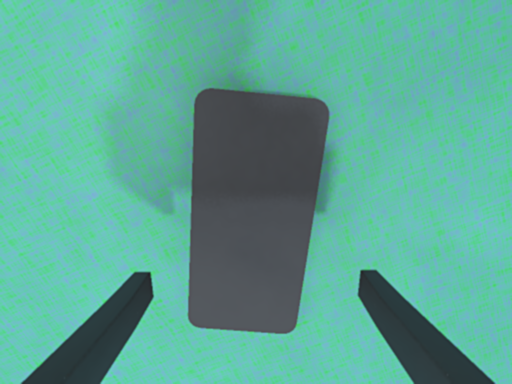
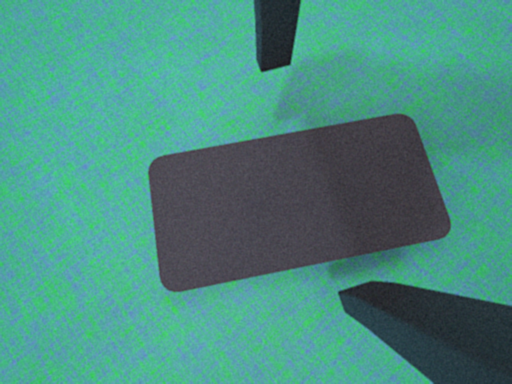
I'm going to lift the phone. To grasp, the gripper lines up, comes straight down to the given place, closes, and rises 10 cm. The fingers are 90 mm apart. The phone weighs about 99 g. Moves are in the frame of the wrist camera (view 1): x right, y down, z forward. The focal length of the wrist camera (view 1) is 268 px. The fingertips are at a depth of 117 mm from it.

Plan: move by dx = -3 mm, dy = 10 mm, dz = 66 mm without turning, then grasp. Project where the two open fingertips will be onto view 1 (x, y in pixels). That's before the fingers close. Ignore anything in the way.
(186, 265) and (317, 264)

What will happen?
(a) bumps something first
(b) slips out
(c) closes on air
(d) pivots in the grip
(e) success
e
